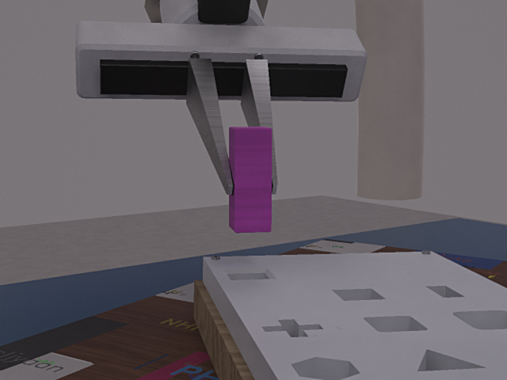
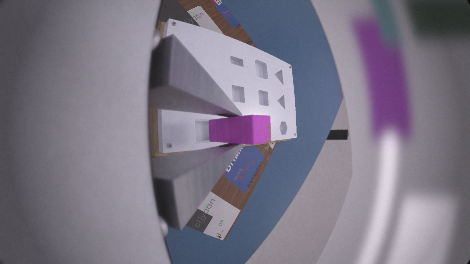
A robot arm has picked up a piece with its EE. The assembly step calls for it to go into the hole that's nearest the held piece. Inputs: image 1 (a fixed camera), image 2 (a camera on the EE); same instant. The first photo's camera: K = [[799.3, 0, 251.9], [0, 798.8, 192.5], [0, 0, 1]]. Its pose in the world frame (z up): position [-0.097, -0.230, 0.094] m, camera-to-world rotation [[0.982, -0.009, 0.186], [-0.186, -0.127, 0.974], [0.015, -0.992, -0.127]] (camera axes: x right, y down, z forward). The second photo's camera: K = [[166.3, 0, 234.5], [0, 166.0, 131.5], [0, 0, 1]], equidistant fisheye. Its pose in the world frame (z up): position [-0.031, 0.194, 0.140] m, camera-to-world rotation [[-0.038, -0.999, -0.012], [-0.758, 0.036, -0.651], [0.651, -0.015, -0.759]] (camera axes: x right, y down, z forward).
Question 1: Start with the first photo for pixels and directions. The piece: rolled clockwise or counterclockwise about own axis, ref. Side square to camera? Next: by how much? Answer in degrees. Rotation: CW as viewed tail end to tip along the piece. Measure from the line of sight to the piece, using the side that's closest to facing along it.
counterclockwise, 11°
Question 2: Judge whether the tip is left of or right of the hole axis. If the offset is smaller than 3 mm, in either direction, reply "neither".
neither
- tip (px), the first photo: (249, 229)
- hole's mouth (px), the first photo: (249, 274)
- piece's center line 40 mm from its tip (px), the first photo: (250, 141)
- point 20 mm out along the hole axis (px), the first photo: (249, 230)
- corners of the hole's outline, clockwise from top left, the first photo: (226, 270), (264, 269), (272, 278), (232, 279)
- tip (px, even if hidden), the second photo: (217, 130)
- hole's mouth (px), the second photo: (205, 130)
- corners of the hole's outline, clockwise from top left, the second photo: (195, 120), (213, 120), (213, 140), (196, 141)
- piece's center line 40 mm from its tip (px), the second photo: (255, 129)
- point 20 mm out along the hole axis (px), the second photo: (217, 130)
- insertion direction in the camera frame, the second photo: [-0.65, 0.02, 0.76]
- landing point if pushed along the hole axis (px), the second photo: (204, 130)
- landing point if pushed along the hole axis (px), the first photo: (249, 273)
